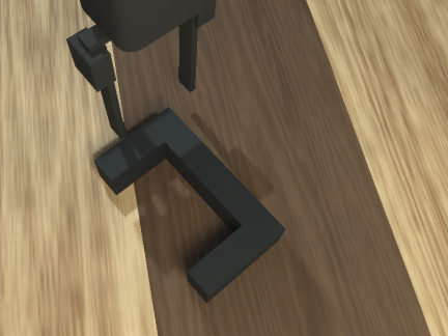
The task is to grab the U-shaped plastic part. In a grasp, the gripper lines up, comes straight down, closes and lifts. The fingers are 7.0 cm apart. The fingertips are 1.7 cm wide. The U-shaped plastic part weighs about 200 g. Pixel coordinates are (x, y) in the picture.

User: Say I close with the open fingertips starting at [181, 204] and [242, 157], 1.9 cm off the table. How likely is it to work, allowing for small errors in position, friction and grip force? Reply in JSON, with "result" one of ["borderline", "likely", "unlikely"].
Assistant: {"result": "likely"}
